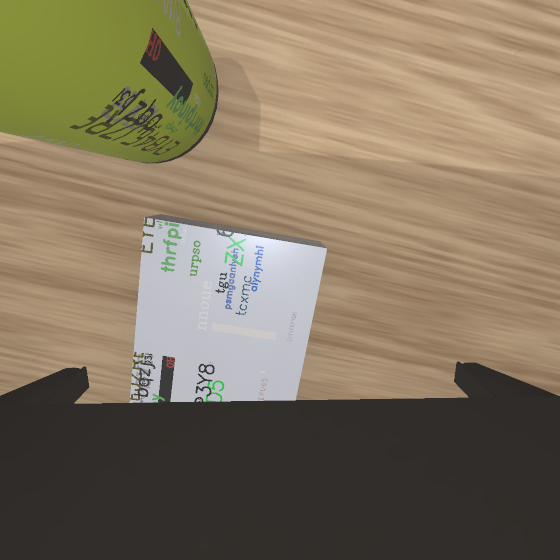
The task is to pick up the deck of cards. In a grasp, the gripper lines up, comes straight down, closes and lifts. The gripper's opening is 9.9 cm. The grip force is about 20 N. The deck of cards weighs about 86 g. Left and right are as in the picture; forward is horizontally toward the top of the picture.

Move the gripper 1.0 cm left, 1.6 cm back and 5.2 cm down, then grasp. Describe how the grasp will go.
It's held firmly, and lifts cleanly.

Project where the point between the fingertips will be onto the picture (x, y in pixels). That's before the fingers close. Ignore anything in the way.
[250, 346]
